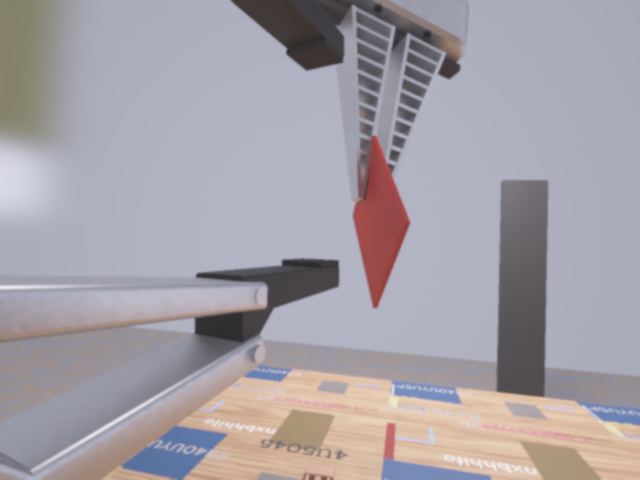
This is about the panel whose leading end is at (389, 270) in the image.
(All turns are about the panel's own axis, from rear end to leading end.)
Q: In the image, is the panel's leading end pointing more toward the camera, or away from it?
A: toward
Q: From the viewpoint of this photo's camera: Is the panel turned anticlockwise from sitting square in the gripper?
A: yes
